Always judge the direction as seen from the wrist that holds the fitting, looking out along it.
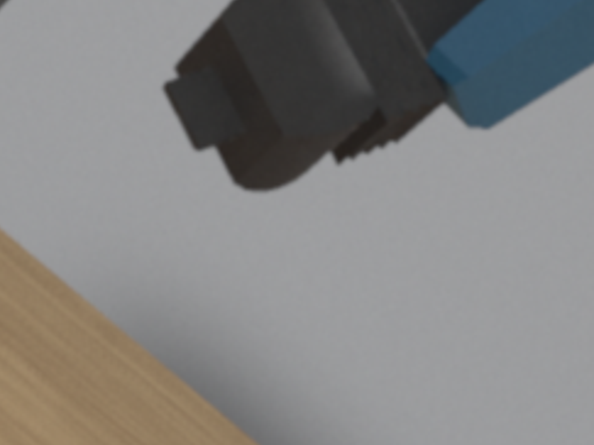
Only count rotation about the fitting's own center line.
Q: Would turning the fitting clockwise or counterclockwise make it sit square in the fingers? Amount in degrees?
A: clockwise, 24°
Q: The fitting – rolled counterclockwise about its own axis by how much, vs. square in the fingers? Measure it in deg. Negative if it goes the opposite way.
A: 24
